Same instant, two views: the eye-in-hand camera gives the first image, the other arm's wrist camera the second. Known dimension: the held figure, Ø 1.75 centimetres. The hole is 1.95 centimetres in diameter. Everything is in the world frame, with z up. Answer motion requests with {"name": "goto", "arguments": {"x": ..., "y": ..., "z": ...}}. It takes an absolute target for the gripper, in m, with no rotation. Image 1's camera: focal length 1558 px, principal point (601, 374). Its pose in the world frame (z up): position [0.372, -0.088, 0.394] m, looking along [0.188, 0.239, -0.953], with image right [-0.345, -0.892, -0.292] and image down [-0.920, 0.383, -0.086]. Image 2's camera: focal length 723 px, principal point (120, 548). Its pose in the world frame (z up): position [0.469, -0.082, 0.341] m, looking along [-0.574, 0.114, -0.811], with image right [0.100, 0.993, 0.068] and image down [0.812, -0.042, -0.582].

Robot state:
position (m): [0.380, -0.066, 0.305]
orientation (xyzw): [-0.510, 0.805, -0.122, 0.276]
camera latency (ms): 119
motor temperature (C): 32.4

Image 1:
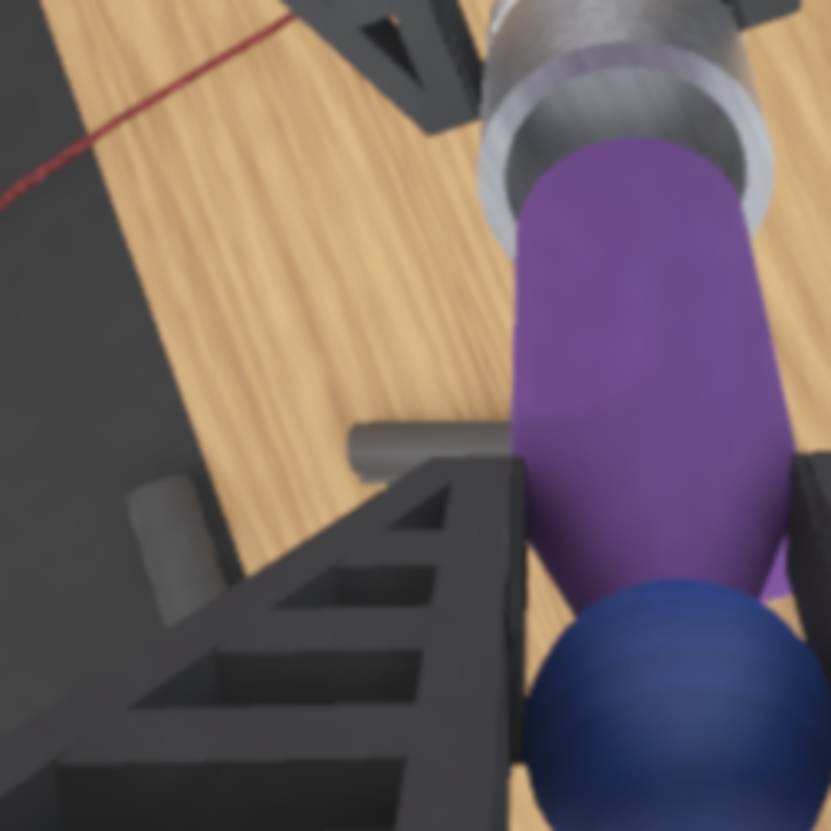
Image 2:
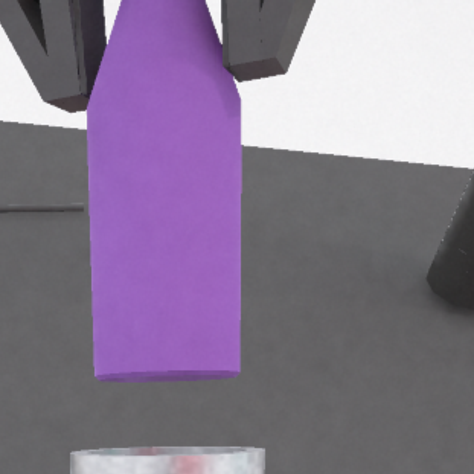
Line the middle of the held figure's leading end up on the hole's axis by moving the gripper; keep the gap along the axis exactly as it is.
{"name": "goto", "arguments": {"x": 0.380, "y": -0.066, "z": 0.305}}
